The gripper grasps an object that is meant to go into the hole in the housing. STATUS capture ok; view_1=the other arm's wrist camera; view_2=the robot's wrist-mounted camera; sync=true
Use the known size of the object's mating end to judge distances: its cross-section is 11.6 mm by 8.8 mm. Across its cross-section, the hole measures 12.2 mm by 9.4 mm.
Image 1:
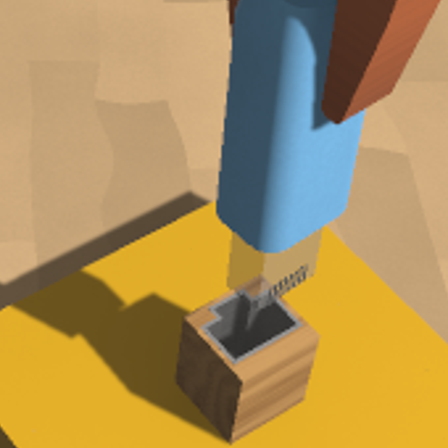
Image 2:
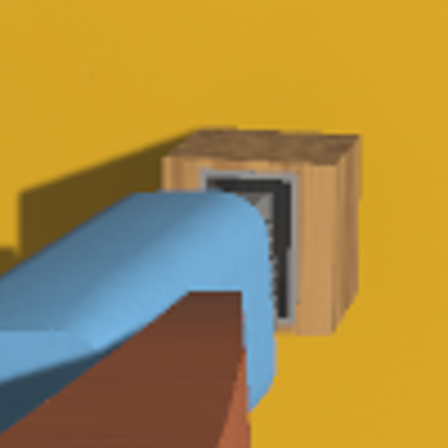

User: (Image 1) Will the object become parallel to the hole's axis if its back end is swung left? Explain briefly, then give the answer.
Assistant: Leading end at [270, 280]
50 mm back along its center line: [311, 4]
If it were straight, that would be at [324, 15]
The difference has a component of 14.9 px left
At about 8.38 px/mm, that's 14.9 / 8.38 = 1.8 mm
Its back end leans asin(1.8 / 50) = 2° that way, so its leading end points right
Answer: No

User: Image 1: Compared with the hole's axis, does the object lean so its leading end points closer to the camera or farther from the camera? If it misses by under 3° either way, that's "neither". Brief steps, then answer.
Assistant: Leading end at [270, 280]
50 mm back along its center line: [311, 4]
If it were straight, that would be at [324, 15]
The difference has a component of 8.2 px farther from the camera
At about 5.41 px/mm, that's 8.2 / 5.41 = 1.5 mm
Its back end leans asin(1.5 / 50) = 2° that way, so its leading end points closer to the camera
Answer: neither

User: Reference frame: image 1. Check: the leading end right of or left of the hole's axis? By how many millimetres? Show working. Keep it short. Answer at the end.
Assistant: Leading end at [270, 280], hole at [251, 326]
Gap along the axis ≈ 11.1 mm
Pushed straight in, it lands at [261, 326]
Its miss has a component of 9.3 px right
Scale that way ≈ 6.56 px/mm
Offset = 9.3 / 6.56 = 1.4 mm
Answer: 1.4 mm right
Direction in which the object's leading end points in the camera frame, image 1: [-0.04, 0.64, 0.76]
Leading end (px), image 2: [235, 260]
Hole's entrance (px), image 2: [248, 247]
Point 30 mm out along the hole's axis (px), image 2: [177, 326]
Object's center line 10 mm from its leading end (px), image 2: [206, 286]
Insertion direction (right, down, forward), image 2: [-0.04, -0.22, 0.97]
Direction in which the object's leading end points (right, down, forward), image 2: [0.00, -0.22, 0.98]
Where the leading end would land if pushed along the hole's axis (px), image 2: [258, 235]

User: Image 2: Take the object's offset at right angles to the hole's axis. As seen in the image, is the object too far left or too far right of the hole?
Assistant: Too far right

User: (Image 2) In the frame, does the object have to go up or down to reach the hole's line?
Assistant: It has to go down in the frame.
